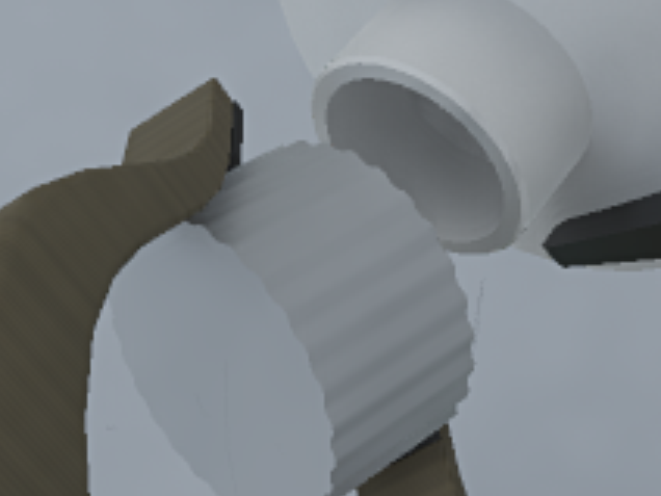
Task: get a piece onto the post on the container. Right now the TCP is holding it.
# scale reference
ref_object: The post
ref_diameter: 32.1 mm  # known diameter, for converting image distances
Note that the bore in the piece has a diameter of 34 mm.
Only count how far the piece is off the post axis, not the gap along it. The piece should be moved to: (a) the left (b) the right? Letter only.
a

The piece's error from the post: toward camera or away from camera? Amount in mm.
Away from camera, 2 mm.

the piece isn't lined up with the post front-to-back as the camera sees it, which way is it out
back, away from the camera

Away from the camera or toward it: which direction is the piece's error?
Away from the camera.

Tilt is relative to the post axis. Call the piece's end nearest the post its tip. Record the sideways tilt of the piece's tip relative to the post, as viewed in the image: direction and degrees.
Right, 16.0°

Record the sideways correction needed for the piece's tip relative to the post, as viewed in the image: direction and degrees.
Left, 16.0°

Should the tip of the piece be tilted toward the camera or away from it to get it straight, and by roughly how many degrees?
Toward the camera, 10.5°
